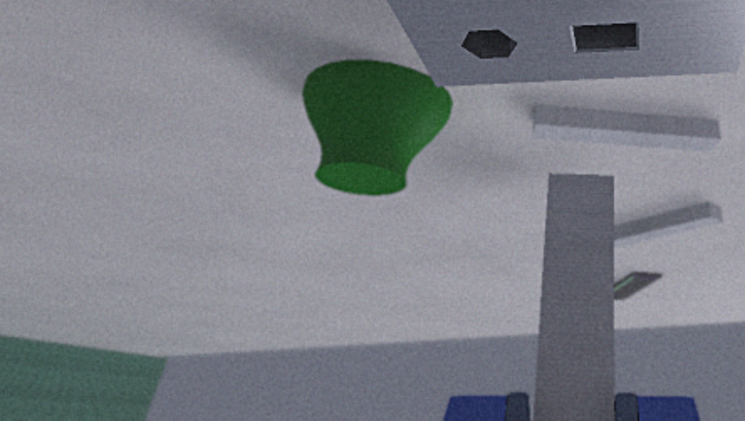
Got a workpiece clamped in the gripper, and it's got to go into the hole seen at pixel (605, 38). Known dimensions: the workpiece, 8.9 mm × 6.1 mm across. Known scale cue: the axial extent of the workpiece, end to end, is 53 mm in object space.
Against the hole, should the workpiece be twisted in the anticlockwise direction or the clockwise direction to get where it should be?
anticlockwise
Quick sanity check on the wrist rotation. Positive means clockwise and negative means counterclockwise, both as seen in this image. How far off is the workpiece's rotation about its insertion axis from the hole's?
6°
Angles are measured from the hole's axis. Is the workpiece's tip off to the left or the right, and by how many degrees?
The right, 2°
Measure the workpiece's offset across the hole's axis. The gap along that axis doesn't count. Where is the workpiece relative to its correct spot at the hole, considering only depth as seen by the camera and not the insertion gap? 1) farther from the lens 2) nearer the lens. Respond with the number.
1
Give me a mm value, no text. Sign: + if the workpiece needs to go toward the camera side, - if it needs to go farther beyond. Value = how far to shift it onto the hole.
7.6
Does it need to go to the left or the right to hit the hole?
right
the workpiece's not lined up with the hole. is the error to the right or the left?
to the left
